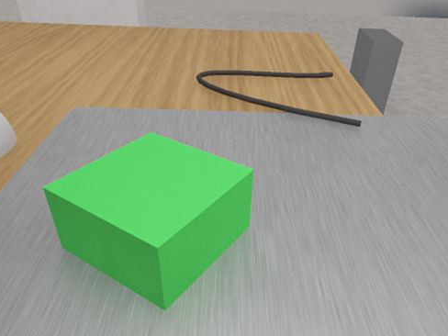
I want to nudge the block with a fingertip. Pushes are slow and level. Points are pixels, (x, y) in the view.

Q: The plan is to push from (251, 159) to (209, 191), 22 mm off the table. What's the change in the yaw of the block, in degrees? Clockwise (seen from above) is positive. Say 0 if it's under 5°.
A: 17
